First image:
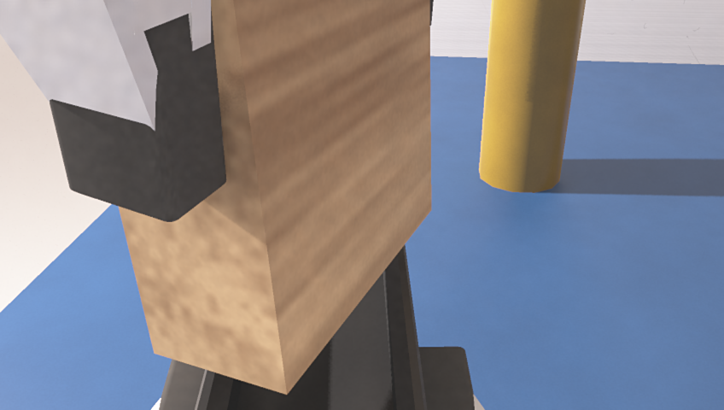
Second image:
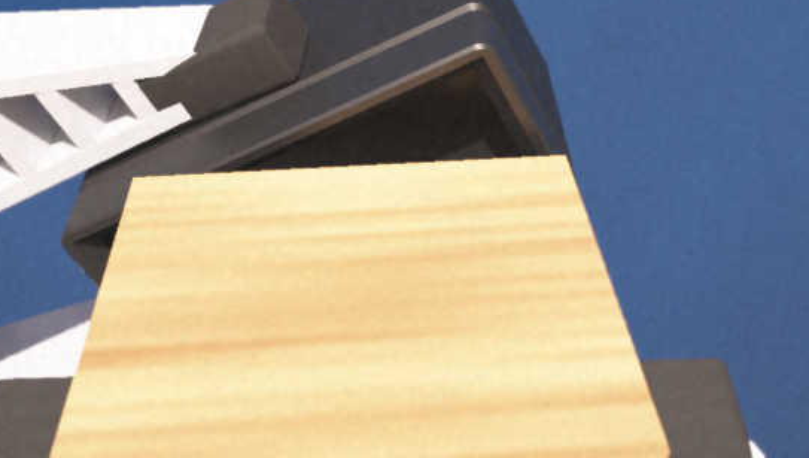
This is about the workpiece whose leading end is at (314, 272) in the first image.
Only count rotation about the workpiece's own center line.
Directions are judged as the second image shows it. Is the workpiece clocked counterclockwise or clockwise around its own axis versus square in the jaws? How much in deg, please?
0°
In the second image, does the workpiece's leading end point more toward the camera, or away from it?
Away
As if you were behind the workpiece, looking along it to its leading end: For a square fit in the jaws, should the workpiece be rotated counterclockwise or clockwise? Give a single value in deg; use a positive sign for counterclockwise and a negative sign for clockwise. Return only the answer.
0
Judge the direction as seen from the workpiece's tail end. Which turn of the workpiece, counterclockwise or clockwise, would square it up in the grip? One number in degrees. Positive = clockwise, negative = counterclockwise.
0
